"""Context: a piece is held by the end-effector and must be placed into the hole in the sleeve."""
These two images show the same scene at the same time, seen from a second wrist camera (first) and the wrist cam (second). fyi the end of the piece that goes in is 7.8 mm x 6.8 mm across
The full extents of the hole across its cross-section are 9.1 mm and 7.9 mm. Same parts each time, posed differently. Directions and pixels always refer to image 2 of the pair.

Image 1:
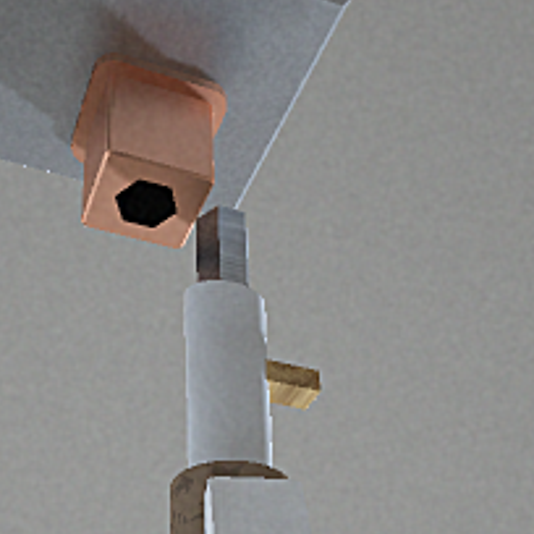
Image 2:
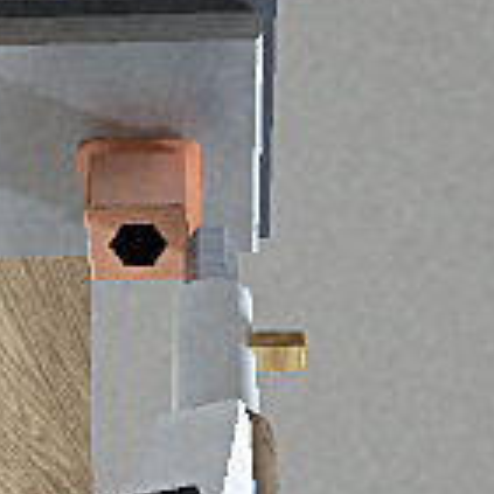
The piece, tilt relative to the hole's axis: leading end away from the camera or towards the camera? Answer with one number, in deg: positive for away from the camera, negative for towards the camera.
1

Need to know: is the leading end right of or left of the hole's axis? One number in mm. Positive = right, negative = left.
10.9

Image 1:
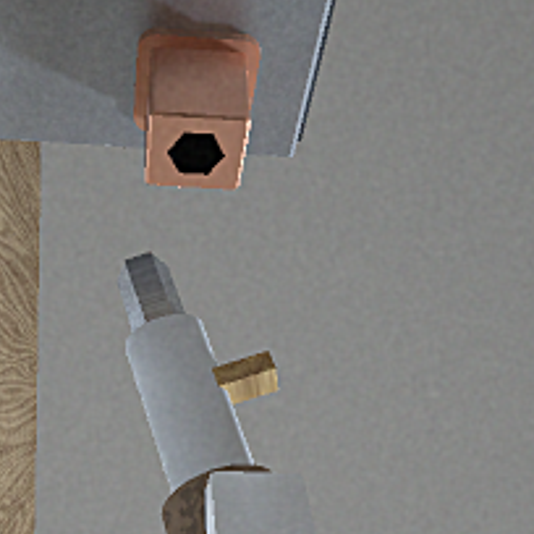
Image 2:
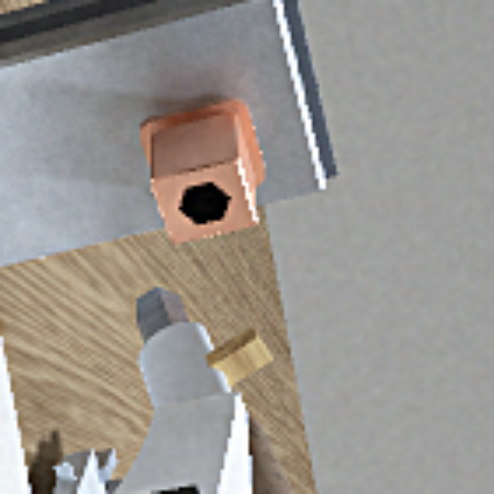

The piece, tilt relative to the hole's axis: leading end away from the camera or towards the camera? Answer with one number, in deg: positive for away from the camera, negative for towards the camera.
12

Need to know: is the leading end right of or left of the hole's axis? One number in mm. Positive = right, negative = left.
-7.7

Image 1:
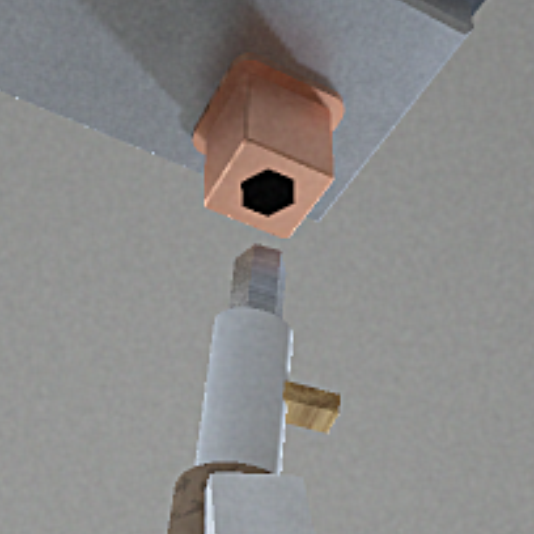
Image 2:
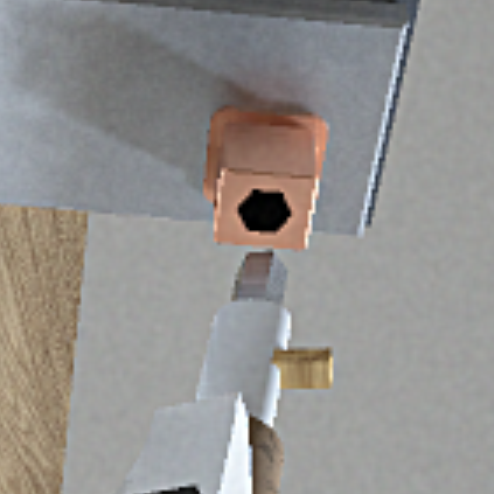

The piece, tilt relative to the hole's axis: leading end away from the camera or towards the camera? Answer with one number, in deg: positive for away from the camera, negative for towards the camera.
4

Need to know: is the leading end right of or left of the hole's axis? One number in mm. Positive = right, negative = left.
-0.3

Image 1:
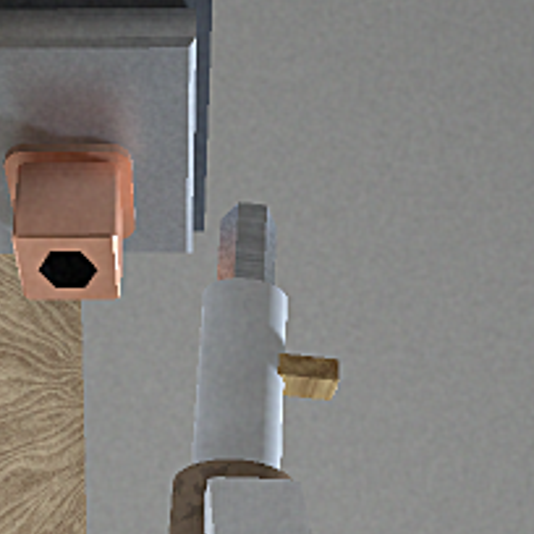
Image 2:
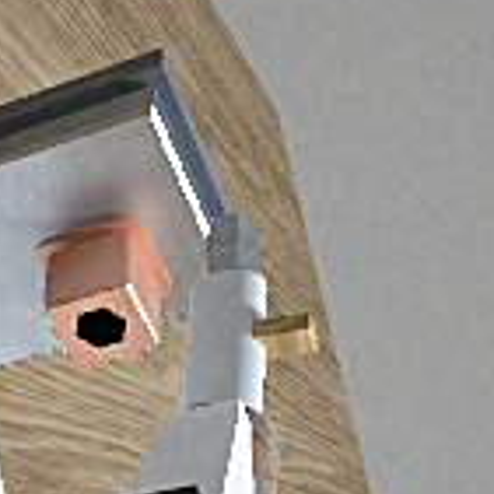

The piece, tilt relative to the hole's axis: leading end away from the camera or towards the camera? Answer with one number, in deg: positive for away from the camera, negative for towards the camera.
-2

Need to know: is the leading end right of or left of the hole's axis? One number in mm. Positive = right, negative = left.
20.2
